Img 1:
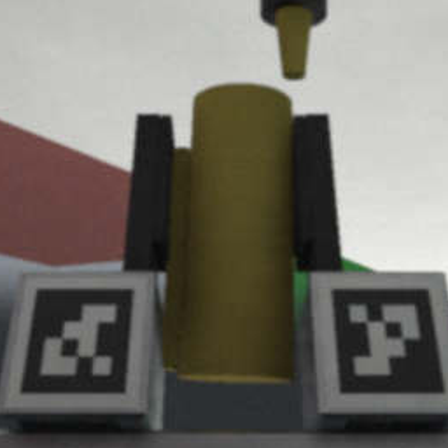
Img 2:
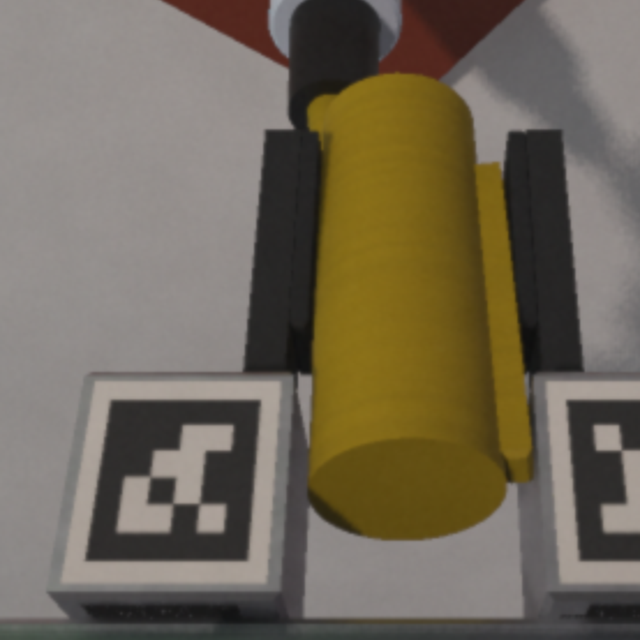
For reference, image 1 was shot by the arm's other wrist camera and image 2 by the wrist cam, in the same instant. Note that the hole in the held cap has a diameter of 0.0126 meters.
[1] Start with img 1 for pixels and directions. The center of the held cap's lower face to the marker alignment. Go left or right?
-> right
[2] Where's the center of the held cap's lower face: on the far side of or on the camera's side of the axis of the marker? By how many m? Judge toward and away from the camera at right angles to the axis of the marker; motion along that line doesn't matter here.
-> far side, 0.0084 m
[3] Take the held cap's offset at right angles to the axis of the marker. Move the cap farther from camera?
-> No
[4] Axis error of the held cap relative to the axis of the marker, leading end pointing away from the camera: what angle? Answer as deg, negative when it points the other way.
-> 1
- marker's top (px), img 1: (293, 76)
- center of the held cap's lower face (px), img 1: (242, 101)
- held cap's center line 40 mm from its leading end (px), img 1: (236, 375)
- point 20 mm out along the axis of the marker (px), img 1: (294, 209)
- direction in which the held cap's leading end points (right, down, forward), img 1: [0.03, -0.89, 0.46]
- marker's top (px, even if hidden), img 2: (330, 177)
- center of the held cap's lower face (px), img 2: (398, 126)
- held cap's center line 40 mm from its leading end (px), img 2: (407, 487)
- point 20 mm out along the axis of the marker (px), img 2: (325, 330)
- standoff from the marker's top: 0.0010 m
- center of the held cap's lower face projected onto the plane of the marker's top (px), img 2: (398, 120)
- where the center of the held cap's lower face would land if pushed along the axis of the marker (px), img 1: (242, 95)
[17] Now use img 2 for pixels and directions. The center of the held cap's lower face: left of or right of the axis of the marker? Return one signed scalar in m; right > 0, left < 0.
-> 0.0073
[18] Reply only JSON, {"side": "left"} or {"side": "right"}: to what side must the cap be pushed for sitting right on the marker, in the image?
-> {"side": "left"}
